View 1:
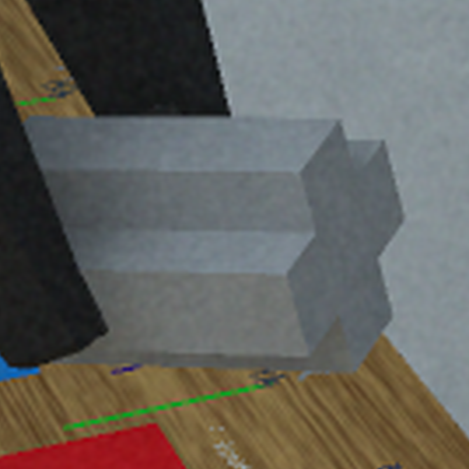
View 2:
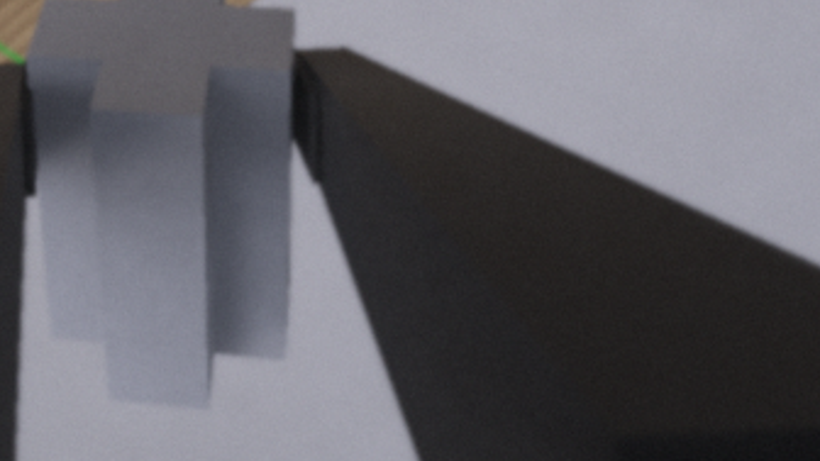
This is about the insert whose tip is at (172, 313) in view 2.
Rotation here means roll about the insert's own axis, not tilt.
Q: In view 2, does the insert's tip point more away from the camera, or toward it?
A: away
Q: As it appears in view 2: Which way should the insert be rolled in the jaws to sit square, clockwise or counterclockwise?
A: counterclockwise
